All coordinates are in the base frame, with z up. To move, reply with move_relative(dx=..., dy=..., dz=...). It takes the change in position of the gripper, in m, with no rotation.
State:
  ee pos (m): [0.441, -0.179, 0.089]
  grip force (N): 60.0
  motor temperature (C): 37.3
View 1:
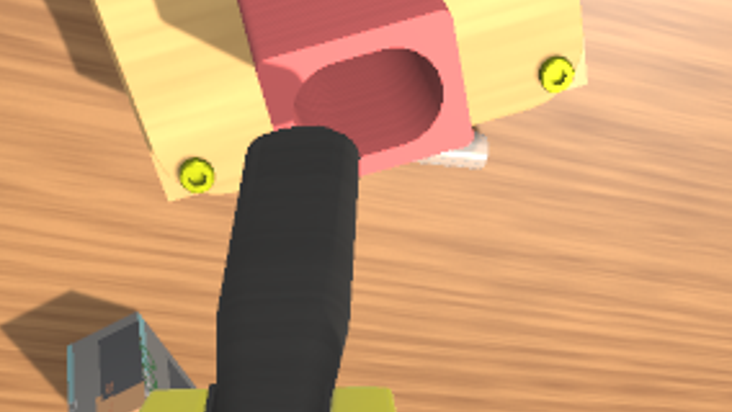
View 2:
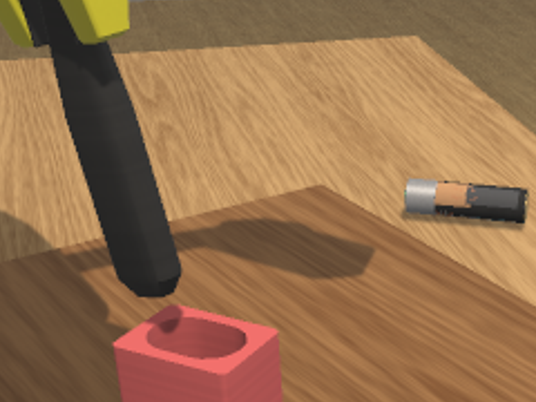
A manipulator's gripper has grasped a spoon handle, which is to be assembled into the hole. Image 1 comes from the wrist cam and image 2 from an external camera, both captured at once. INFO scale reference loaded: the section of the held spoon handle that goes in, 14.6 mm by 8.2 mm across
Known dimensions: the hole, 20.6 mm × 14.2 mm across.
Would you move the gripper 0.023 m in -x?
move_relative(dx=-0.023, dy=0.000, dz=0.000)
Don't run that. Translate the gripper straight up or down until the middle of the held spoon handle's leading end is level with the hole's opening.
move_relative(dx=0.000, dy=0.000, dz=-0.007)
